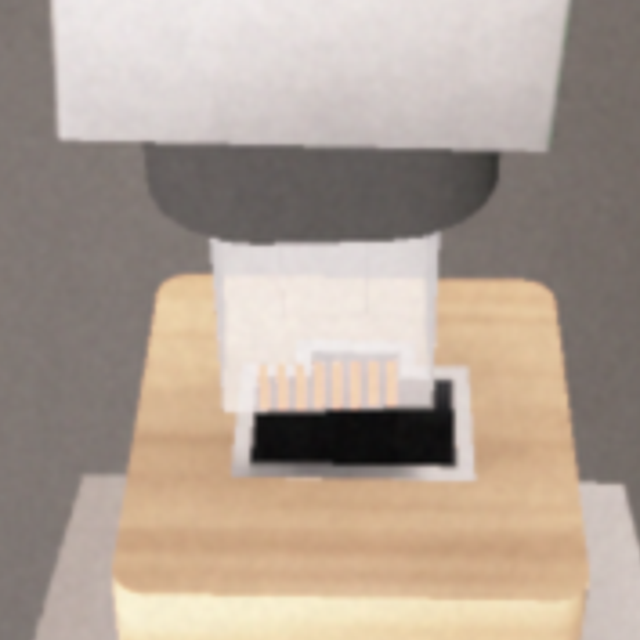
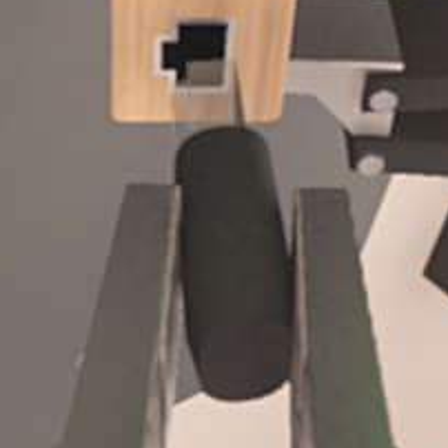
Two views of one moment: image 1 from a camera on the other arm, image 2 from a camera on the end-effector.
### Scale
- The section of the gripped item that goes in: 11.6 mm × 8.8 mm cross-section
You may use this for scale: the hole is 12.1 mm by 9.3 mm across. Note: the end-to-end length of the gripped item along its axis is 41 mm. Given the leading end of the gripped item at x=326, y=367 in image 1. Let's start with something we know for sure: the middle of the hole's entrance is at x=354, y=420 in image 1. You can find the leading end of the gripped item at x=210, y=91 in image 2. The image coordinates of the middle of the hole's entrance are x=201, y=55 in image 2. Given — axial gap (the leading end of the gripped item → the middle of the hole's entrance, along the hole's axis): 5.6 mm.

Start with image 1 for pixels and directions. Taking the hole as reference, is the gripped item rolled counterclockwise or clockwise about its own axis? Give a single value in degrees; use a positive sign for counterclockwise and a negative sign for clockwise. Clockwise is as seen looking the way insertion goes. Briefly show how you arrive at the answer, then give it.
Across its leading end, its midline runs from x=225, y=370 to x=428, y=364
Matched to the hole, that would run from x=225, y=367 to x=428, y=368
So it's rolled about 3° counterclockwise
Answer: +3

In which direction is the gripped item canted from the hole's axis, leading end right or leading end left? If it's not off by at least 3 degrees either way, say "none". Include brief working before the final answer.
Leading end at x=326, y=367
10 mm back along its center line: x=324, y=239
If it were straight, that would be at x=327, y=233
The difference has a component of 3.0 px left
At about 18.62 px/mm, that's 3.0 / 18.62 = 0.2 mm
Its tail end leans asin(0.2 / 10) = 1° that way, so its leading end points right
Answer: none

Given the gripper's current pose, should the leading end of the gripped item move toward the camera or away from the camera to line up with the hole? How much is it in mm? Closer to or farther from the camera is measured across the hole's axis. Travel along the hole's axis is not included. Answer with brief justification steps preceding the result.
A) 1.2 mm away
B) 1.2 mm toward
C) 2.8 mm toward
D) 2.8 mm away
Image 1: leading end at x=326, y=367, hole at x=354, y=420
Image 2: leading end at x=210, y=91, hole at x=201, y=55
Let g be the gap along the axis, d the offset away from image 1's camera, and s the offset to the right in image 1
s ≈ -1.6 mm
In image 1 it looks 2.9 mm out along the axis: 0.69 g + 0.73 d + 0.01 s = 2.9
In image 2 it looks 1.1 mm across the axis (right is positive): -1.0 d + 0.08 s = 1.1
Solving: g = 5.5 mm, d = -1.2 mm
Answer: A

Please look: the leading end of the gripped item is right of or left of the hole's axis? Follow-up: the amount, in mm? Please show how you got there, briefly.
Leading end at x=326, y=367, hole at x=354, y=420
Gap along the axis ≈ 5.6 mm
Pushed straight in, it lands at x=326, y=436
Its miss has a component of 27.4 px left
Scale that way ≈ 16.82 px/mm
Offset = 27.4 / 16.82 = 1.6 mm
Answer: 1.6 mm left

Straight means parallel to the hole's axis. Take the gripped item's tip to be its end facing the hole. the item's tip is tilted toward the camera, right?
no
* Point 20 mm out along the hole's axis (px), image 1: x=359, y=154
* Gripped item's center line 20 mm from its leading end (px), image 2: x=225, y=204
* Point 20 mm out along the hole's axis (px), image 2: x=206, y=159
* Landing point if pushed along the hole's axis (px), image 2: x=209, y=64
